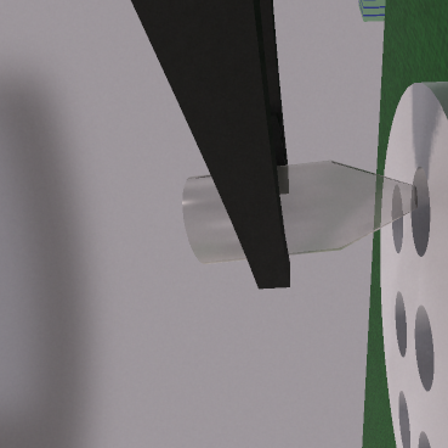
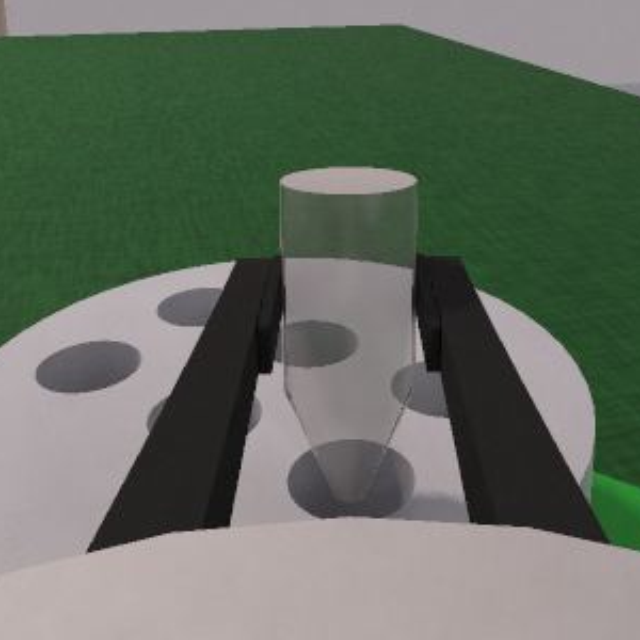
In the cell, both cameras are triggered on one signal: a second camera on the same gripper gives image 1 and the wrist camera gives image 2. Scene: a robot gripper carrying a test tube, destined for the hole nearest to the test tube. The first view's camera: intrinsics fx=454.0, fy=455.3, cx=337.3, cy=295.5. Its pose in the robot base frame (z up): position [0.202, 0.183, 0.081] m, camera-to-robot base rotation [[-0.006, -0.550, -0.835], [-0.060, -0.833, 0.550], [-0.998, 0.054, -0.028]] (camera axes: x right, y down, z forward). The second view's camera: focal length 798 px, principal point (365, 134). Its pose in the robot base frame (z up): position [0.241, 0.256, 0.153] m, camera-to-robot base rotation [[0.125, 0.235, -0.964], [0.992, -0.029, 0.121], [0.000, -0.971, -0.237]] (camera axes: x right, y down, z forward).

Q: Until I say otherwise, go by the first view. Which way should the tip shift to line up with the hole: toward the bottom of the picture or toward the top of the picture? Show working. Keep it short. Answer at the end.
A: Tip at (416, 197), hole at (419, 212)
Gap along the axis ≈ 2.1 mm
Pushed straight in, it lands at (424, 196)
Its miss has a component of 15.4 px toward the top of the picture
Scale that way ≈ 3.82 px/mm
Offset = 15.4 / 3.82 = 4.0 mm
Answer: down

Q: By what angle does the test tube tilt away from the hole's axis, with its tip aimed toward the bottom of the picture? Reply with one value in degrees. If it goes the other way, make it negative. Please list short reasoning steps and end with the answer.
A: Tip at (416, 197)
50 mm back along its center line: (227, 217)
If it were straight, that would be at (223, 206)
The difference has a component of 11.7 px toward the bottom of the picture
At about 3.9 px/mm, that's 11.7 / 3.9 = 3.0 mm
Its rear end leans asin(3.0 / 50) = 3° that way, so its tip points toward the top of the picture
Answer: -3

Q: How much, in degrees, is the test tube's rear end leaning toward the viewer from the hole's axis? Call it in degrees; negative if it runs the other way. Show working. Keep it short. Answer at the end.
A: If it were straight, the test tube would be seen about 78° from end-on
It's seen about 83° from end-on
Its rear end leans 83 - 78 = 5° away from the viewer, so its tip points toward the viewer
Answer: -5

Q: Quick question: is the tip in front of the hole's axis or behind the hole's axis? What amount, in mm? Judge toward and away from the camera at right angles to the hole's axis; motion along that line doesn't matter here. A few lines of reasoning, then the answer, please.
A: The first view: tip at (416, 197), hole at (419, 212)
The second view: tip at (349, 492), hole at (351, 478)
Let g be the gap along the axis, d the offset away from the first view's camera, and s the offset downward in the first view
s ≈ -4.0 mm
In the first view it looks 0.9 mm out along the axis: 0.98 g + 0.21 d = 0.9
In the second view it looks -0.3 mm across the axis (right is positive): 0.62 d - 0.79 s = -0.3
Solving: g = 2.1 mm, d = -5.6 mm
Answer: in front, 5.6 mm
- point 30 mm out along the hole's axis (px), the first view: (310, 217)
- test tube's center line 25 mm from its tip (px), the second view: (349, 361)
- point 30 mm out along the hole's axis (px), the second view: (350, 333)
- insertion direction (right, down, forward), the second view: [0.00, 0.97, 0.24]
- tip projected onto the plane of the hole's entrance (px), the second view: (350, 502)

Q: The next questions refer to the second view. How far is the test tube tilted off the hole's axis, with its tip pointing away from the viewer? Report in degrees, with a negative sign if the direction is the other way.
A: -6

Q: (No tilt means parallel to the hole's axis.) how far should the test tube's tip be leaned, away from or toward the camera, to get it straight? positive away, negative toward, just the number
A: +6°
